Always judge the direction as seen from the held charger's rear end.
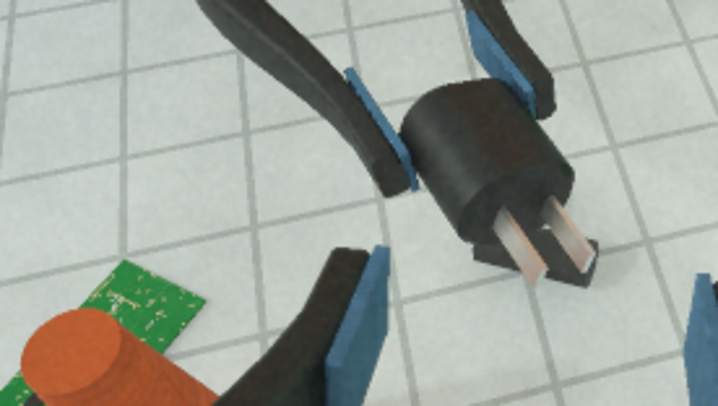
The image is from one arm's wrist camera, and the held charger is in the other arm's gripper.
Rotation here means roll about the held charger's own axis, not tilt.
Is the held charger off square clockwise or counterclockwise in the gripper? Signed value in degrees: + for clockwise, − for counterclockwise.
-24

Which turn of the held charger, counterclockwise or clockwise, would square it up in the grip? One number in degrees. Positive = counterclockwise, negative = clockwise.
-24
